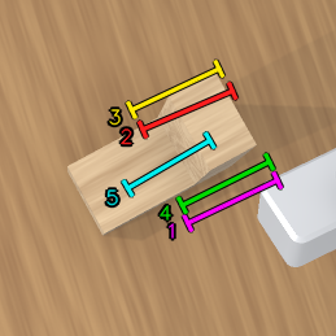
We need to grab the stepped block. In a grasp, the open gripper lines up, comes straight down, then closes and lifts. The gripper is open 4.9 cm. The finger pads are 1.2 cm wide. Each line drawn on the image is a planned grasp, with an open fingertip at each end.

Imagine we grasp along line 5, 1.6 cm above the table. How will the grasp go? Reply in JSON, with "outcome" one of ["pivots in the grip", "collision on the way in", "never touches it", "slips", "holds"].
{"outcome": "collision on the way in"}
